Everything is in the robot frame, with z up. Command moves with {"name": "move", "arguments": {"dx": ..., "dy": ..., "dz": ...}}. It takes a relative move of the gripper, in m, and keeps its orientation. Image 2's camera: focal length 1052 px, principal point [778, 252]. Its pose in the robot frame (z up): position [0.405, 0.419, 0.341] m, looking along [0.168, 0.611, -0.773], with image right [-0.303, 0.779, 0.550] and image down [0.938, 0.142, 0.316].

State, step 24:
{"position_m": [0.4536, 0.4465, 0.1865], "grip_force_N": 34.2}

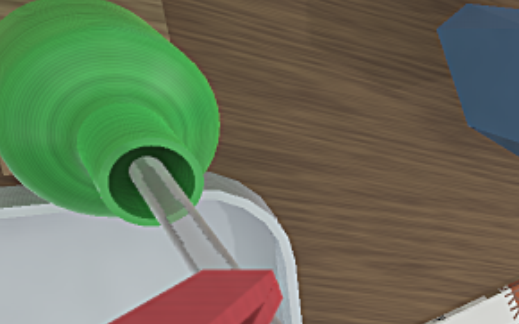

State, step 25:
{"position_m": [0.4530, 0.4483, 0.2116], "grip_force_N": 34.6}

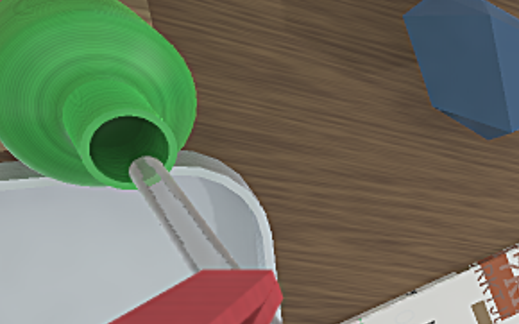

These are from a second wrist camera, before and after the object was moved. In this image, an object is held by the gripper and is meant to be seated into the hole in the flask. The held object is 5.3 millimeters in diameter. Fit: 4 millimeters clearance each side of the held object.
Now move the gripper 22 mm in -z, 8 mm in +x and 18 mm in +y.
{"name": "move", "arguments": {"dx": 0.0080, "dy": 0.0180, "dz": -0.0220}}

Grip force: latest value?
34.6 N
